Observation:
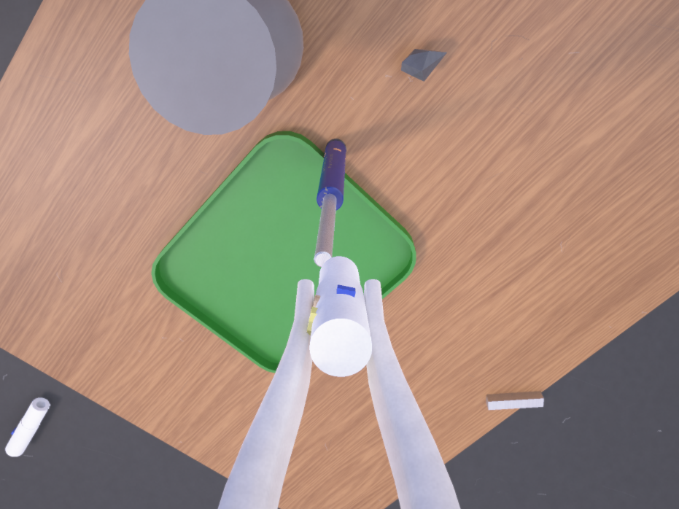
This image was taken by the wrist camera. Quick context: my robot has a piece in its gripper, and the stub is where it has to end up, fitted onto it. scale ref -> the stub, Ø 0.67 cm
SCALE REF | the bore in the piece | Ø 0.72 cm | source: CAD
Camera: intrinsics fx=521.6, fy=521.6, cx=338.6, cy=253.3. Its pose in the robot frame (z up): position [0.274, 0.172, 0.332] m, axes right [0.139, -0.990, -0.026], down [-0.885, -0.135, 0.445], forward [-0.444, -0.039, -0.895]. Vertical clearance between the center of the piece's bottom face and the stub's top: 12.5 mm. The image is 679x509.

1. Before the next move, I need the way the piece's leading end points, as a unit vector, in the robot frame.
[-0.23, 0.00, -0.97]
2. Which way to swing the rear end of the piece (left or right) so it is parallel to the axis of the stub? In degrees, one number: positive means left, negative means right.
0.8
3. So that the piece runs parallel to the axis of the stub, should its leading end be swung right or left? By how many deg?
0.8° right
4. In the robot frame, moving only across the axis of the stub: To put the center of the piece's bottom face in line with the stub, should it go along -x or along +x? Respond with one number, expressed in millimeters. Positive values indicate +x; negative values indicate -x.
-1
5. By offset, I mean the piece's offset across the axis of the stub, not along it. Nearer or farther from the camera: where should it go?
farther
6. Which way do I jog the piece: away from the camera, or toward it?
away
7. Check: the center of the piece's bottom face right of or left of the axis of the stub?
Right
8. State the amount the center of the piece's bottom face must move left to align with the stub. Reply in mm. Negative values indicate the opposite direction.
6
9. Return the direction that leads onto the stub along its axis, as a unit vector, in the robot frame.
[0.00, 0.00, -1.00]
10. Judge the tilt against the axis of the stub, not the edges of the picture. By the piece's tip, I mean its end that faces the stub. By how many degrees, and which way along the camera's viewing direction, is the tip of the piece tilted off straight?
13.1° away from the camera
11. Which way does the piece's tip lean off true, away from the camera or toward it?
Away
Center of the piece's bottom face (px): [339, 274]
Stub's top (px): [322, 260]
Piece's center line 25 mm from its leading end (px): [339, 297]
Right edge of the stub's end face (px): [330, 260]
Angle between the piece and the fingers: 22.4°
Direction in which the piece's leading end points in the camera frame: [-0.01, -0.23, 0.97]
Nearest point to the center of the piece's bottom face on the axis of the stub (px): [320, 276]
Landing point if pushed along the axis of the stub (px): [339, 258]
